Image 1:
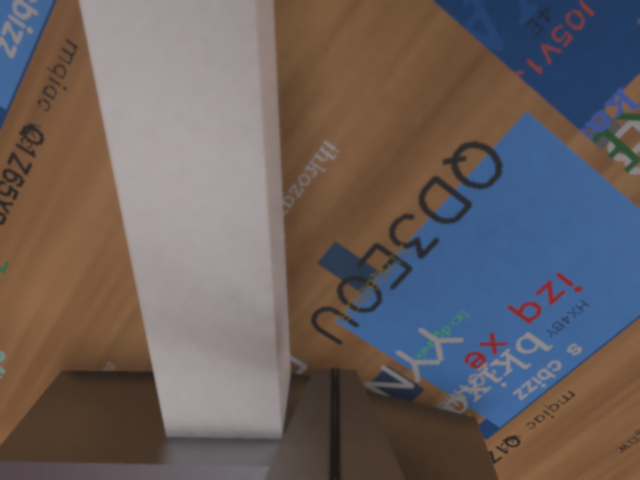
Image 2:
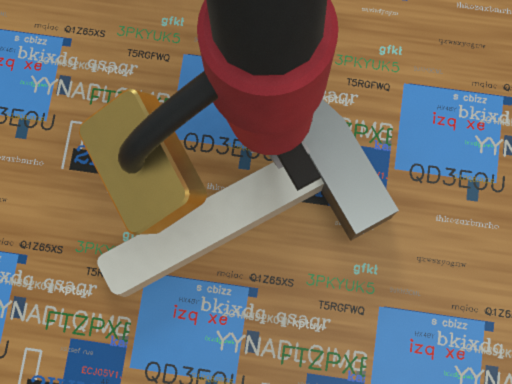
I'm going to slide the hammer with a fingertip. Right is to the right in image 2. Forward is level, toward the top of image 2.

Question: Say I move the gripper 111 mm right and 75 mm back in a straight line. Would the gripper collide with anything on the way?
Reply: Yes.
